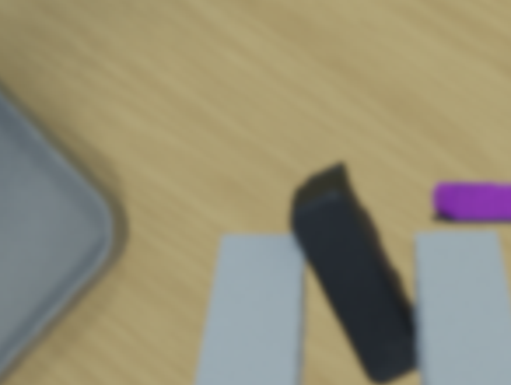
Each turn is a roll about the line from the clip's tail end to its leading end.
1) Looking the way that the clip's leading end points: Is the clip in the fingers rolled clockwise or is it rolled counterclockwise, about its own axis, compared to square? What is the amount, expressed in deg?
counterclockwise, 25°

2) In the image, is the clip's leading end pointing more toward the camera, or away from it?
away
